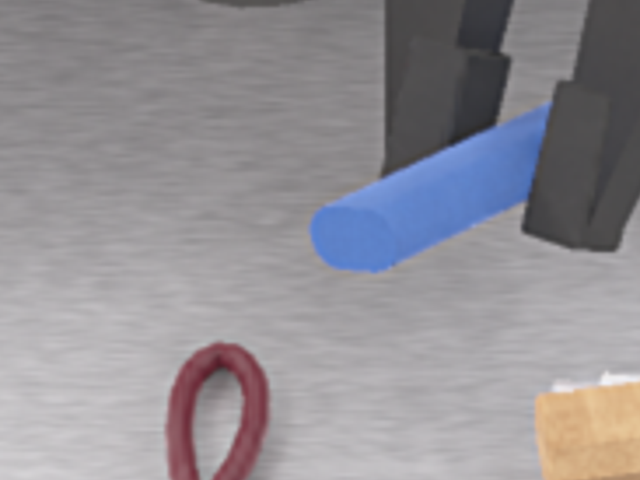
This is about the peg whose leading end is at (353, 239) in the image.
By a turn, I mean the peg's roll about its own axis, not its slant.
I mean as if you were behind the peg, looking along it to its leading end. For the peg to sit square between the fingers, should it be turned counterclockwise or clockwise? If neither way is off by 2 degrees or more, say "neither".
Counterclockwise
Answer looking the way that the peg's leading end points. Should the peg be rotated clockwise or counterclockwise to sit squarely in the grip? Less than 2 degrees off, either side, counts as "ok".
Counterclockwise
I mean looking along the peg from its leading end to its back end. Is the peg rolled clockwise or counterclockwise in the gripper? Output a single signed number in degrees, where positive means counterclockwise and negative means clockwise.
13
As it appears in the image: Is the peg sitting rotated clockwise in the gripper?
No
